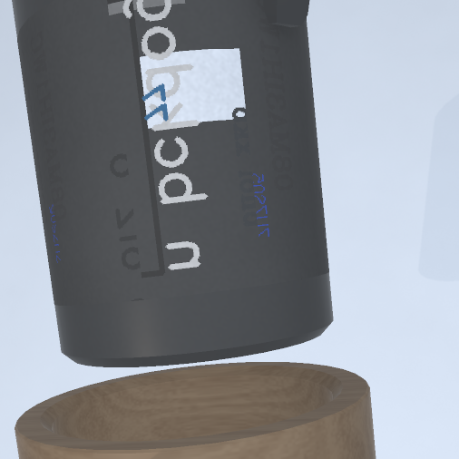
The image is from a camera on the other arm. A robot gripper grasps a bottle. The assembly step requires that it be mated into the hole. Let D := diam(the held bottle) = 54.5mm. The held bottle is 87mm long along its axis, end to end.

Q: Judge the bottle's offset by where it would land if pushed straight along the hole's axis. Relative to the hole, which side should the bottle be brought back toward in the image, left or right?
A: Left
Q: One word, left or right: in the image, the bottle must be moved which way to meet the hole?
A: left
